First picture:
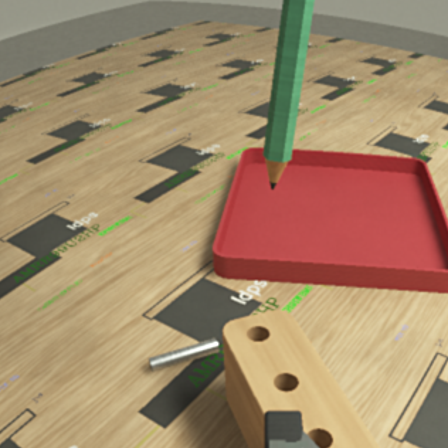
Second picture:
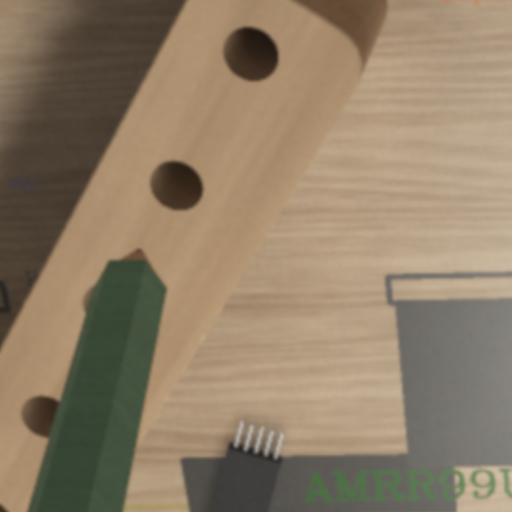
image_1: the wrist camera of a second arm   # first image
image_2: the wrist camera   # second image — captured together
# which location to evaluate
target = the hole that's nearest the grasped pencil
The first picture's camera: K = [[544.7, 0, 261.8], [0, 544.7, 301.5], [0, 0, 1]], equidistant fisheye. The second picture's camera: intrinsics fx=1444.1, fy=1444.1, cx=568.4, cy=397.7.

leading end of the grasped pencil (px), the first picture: [272, 189]
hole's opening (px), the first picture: [258, 333]
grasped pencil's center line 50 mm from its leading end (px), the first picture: [291, 49]
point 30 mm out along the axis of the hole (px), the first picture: [258, 280]
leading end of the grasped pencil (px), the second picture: [139, 251]
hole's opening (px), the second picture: [251, 54]
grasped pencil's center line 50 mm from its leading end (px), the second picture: [93, 436]
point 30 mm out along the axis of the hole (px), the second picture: [217, 103]
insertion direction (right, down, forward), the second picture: [0.00, -0.49, 0.87]
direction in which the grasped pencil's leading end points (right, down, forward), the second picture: [-0.15, -0.51, 0.85]
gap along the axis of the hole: 75.4 mm
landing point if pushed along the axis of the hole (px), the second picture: [242, 94]
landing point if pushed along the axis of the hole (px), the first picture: [269, 343]
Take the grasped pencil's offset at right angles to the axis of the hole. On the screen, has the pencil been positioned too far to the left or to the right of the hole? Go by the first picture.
It has been positioned too far to the right.
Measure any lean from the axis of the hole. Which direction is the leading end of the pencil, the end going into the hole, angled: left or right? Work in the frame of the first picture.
left
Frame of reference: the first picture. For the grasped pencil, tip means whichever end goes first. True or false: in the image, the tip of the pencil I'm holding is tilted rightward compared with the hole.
False
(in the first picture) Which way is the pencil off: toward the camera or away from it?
Toward the camera, 6.4 mm.
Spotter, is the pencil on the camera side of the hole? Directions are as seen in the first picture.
Yes
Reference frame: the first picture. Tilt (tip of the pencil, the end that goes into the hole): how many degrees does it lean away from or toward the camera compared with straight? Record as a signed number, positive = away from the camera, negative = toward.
-5.9°
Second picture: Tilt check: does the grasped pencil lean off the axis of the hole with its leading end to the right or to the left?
left
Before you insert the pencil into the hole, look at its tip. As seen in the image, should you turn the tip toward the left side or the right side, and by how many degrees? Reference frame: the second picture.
The right side, 8.4 degrees
